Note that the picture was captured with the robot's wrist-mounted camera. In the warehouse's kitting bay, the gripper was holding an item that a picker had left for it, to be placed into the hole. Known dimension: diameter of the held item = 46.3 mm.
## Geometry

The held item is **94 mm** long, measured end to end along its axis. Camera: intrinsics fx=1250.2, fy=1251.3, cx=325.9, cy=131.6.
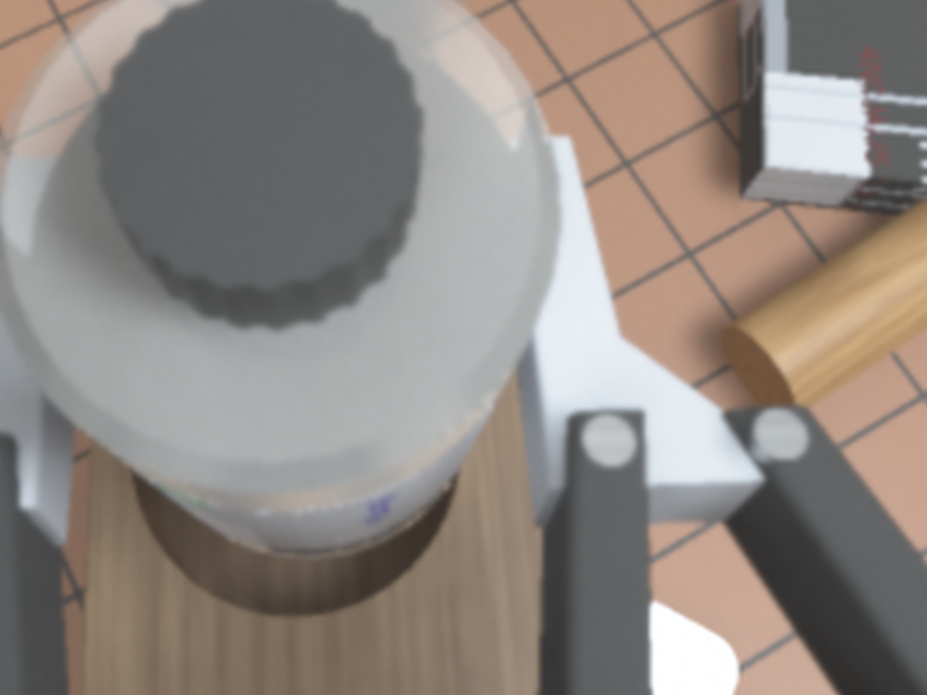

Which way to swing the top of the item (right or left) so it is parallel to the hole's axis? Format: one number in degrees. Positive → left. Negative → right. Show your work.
Bottom at (311, 384)
50 mm back along its center line: (292, 292)
If it were straight, that would be at (292, 276)
The difference has a component of 0.5 px left
At about 9.71 px/mm, that's 0.5 / 9.71 = 0.1 mm
Its top leans asin(0.1 / 50) = 0° that way
=> 0

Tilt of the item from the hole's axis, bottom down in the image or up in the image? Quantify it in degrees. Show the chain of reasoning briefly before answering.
Bottom at (311, 384)
50 mm back along its center line: (292, 292)
If it were straight, that would be at (292, 276)
The difference has a component of 16.1 px down in the image
At about 9.36 px/mm, that's 16.1 / 9.36 = 1.7 mm
Its top leans asin(1.7 / 50) = 2° that way, so its bottom points up in the image
=> 2° up
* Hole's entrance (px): (295, 439)
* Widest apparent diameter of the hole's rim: 338 px
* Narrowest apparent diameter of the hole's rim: 330 px
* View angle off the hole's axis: 11°

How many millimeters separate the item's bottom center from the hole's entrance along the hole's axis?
Hard to tell when looking along the axis: roughly 24 to 46 mm. A look from the side would help.
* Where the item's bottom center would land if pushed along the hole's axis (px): (318, 430)
